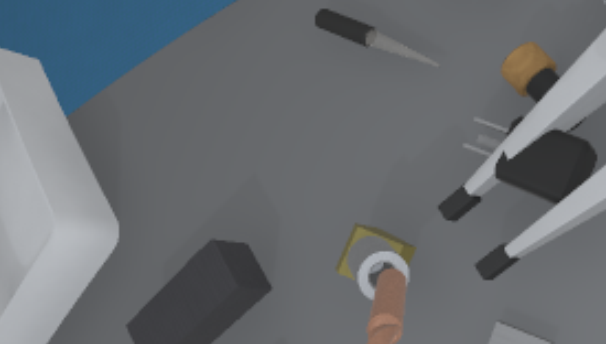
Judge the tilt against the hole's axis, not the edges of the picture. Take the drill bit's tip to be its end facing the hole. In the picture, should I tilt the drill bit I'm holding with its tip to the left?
Yes
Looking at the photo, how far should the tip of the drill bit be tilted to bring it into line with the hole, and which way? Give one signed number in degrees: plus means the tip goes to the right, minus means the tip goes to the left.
-15°
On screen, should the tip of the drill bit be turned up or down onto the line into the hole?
down
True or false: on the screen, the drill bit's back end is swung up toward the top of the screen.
False
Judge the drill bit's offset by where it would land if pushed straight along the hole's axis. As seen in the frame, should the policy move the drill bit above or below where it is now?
Below
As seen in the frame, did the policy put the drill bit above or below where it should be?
Above
